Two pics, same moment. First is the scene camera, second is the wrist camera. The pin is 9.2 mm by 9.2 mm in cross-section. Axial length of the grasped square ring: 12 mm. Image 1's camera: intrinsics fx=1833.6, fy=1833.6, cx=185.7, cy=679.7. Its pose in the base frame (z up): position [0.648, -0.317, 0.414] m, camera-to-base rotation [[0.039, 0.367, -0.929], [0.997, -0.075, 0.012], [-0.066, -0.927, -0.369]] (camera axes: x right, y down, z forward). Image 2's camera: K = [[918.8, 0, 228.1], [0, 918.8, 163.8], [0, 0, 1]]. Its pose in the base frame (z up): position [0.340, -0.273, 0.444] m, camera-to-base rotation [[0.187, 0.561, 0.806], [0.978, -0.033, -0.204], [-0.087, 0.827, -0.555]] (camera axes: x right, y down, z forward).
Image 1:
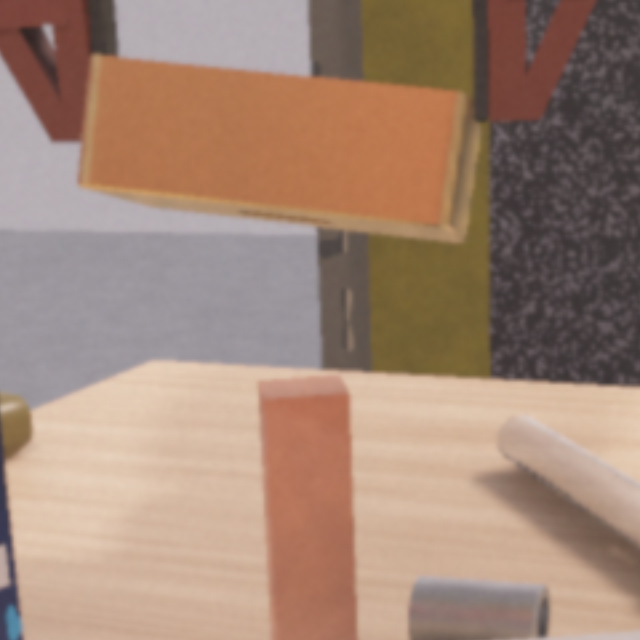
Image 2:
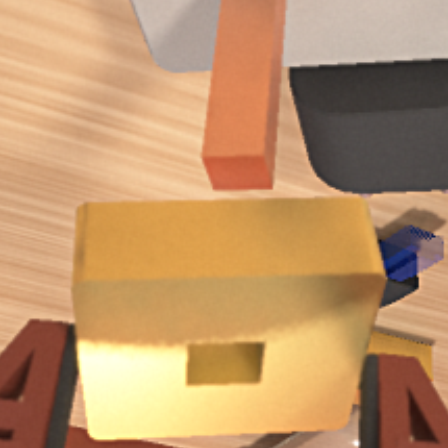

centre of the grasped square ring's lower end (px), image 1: (283, 217)
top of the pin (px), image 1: (302, 386)
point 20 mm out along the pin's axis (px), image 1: (294, 198)
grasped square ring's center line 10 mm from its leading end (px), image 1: (296, 118)
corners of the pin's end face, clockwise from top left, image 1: (257, 380), (339, 374), (349, 392), (264, 399)
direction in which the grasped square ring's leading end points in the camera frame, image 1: [-0.12, 0.97, 0.21]
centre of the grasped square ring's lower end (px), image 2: (218, 287)
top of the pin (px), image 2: (237, 173)
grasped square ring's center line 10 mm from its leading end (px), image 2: (223, 349)
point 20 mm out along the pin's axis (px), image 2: (225, 296)
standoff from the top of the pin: 18.3 mm
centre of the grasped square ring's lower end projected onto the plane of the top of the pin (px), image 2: (230, 176)
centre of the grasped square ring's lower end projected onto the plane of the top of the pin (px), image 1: (291, 388)
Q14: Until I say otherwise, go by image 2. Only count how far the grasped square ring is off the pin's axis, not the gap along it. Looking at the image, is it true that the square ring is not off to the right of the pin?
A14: Yes
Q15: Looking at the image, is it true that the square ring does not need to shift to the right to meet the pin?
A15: No
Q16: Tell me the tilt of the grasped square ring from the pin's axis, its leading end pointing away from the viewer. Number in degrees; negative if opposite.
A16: 11
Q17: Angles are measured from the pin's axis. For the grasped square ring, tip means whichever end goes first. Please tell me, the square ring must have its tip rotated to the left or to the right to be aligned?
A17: To the right.
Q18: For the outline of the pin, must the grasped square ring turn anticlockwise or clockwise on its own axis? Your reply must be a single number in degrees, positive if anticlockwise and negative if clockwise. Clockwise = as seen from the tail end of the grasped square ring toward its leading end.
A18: 13
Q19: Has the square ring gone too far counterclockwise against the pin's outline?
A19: No
